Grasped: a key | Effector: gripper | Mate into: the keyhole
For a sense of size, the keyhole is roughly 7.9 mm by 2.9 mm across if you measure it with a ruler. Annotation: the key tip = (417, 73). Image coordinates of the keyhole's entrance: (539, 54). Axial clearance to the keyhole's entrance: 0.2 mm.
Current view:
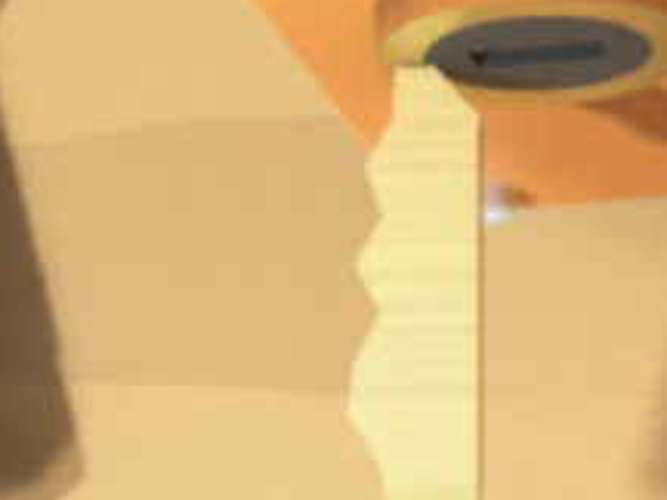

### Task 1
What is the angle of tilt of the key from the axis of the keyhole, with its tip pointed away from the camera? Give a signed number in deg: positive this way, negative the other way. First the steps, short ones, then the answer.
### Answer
If it were straight, the key would be seen about 71° from end-on
It's seen about 74° from end-on
Its back end leans 74 - 71 = 3° away from the camera, so its tip points toward the camera
Answer: -3
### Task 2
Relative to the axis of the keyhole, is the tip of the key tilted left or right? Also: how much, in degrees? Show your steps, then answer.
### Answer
Tip at (417, 73)
20 mm back along its center line: (414, 410)
If it were straight, that would be at (426, 407)
The difference has a component of 12.5 px left
At about 17.78 px/mm, that's 12.5 / 17.78 = 0.7 mm
Its back end leans asin(0.7 / 20) = 2° that way, so its tip points right
Answer: right, 2 degrees
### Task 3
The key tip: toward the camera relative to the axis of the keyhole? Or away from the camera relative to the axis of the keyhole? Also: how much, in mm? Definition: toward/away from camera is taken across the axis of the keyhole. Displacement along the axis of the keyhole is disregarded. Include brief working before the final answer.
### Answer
Tip at (417, 73), keyhole at (539, 54)
Gap along the axis ≈ 0.2 mm
Pushed straight in, it lands at (417, 69)
Its miss has a component of 11.2 px away from the camera
Scale that way ≈ 5.58 px/mm
Offset = 11.2 / 5.58 = 2.0 mm
Answer: away, 2.0 mm
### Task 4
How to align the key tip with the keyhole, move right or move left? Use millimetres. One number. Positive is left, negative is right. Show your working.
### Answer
Tip at (417, 73), keyhole at (539, 54)
Gap along the axis ≈ 0.2 mm
Pushed straight in, it lands at (417, 69)
Its miss has a component of 121.8 px left
Scale that way ≈ 17.18 px/mm
Offset = 121.8 / 17.18 = 7.1 mm
Answer: -7.1
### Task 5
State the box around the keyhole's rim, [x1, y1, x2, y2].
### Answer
[467, 40, 609, 68]
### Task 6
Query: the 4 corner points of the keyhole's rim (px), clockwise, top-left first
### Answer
(467, 52), (602, 40), (609, 56), (476, 68)
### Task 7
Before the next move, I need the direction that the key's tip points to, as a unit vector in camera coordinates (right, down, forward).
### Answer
[-0.03, -0.97, 0.25]
